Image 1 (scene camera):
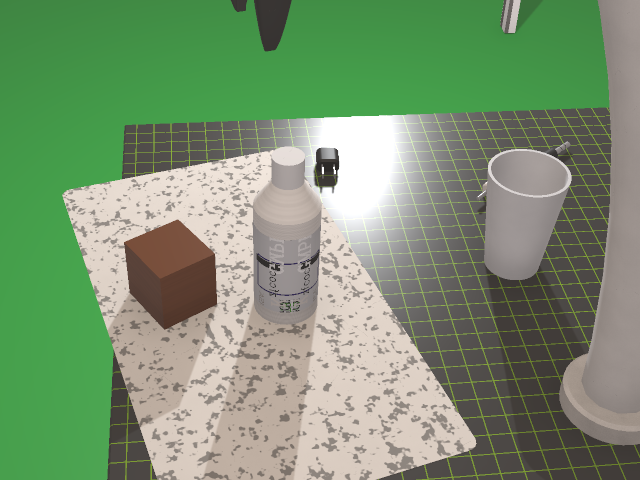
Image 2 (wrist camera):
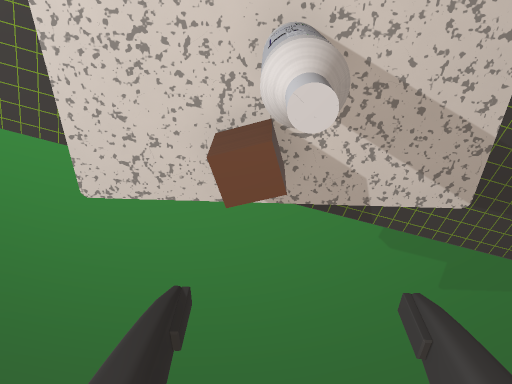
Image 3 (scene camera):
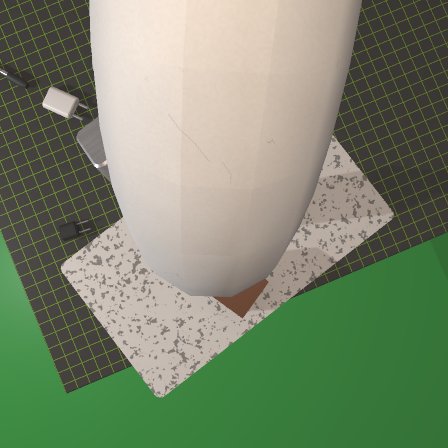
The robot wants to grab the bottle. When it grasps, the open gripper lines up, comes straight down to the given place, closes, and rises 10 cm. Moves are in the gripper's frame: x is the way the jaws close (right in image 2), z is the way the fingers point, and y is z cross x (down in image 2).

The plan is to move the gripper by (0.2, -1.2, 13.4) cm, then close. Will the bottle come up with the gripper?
No.

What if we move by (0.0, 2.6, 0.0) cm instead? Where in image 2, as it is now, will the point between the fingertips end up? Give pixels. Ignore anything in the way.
(289, 352)

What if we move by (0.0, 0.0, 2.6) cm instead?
(290, 242)
